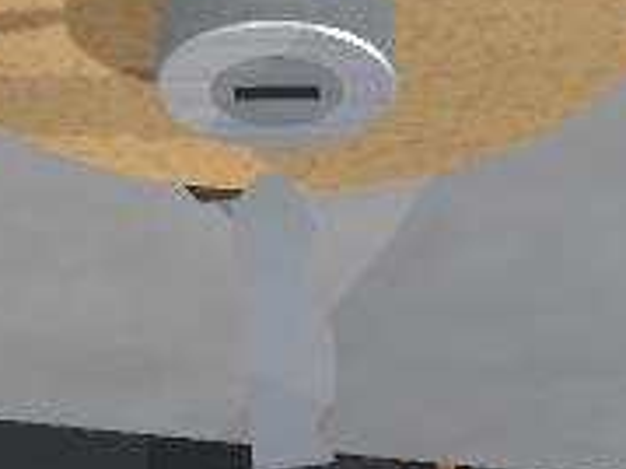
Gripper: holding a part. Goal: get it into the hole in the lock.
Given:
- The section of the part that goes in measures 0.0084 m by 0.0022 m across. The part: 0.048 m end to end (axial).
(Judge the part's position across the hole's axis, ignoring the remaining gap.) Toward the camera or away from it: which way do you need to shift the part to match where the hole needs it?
Away
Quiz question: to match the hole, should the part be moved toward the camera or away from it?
Away from it
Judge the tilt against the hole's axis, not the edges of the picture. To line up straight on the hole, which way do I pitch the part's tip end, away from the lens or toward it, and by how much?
Away from the lens, 8°
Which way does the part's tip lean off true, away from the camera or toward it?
Toward
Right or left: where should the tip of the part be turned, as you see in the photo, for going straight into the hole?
right
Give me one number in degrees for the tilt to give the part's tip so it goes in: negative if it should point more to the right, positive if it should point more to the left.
-6°
